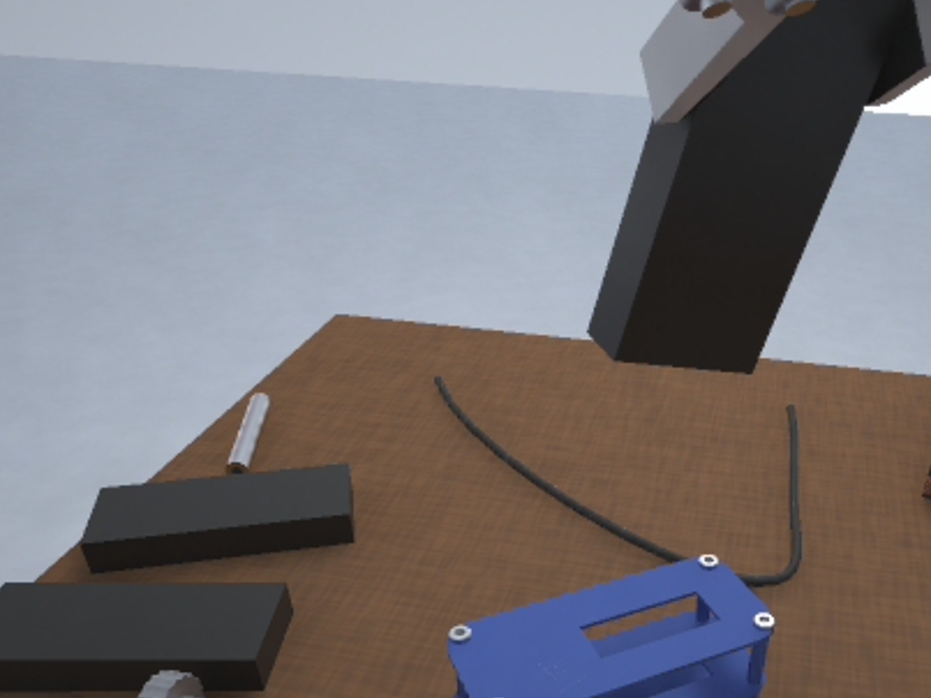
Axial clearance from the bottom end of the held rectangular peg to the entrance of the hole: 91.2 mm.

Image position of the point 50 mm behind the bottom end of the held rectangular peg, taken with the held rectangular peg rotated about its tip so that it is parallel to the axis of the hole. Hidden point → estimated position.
[687, 140]

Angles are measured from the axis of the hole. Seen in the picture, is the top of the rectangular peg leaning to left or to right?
right

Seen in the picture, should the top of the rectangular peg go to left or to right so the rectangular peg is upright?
left

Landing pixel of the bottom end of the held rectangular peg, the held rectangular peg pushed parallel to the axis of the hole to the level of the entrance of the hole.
[651, 626]

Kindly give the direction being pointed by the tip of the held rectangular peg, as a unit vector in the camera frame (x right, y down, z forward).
[-0.29, 0.80, 0.52]

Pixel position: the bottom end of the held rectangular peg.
[671, 354]

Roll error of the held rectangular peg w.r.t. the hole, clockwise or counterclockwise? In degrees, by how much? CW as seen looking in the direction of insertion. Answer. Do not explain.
0°

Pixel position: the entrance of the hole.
[650, 623]

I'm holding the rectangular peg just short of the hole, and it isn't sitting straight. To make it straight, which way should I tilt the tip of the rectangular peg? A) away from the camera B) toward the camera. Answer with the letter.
A

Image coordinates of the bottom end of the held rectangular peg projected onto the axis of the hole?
[671, 351]

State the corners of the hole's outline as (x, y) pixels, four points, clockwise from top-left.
[579, 626], [696, 591], [721, 620], [601, 658]
